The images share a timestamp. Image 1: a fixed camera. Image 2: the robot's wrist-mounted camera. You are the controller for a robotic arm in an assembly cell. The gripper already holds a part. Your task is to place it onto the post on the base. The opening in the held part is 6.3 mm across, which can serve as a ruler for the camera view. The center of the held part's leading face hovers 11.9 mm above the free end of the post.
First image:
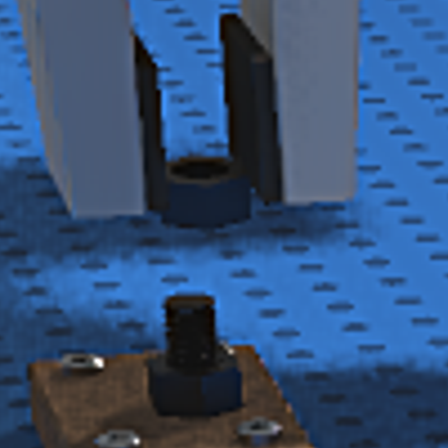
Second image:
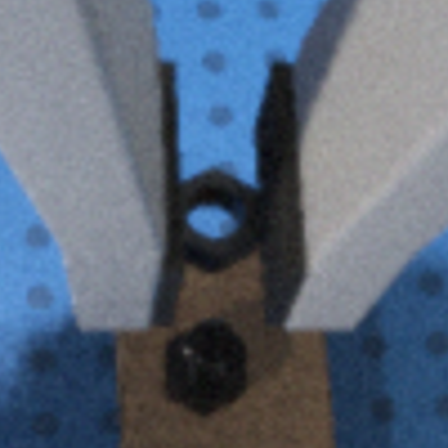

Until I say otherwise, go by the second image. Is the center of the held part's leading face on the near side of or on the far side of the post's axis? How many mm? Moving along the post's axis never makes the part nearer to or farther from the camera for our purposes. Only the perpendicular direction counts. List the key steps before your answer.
The second image: bottom at (210, 232), post at (213, 341)
The first image: bottom at (203, 215), post at (188, 299)
Let g be the gap along the axis, d the offset away from the second image's camera, and s the offset to the right in the second image
s ≈ -3.4 mm
In the second image it looks 11.5 mm out along the axis: 0.37 g + 0.93 d + 0.02 s = 11.5
In the first image it looks 8.9 mm out along the axis: 0.96 g - 0.29 d + 0.04 s = 8.9
Solving: g = 11.8 mm, d = 7.8 mm
So: far side, 7.8 mm

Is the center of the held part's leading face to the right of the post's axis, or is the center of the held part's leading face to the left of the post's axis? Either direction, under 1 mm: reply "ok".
left
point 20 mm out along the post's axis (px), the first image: (175, 122)
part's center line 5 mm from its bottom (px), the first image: (200, 170)
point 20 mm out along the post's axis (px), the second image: (232, 272)
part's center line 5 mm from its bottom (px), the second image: (214, 211)
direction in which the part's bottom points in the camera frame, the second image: [0.00, 0.38, 0.92]
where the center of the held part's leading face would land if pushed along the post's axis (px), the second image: (200, 274)
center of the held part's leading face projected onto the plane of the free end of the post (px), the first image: (210, 321)

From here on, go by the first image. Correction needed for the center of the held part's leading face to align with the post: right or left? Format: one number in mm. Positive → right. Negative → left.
-2.2
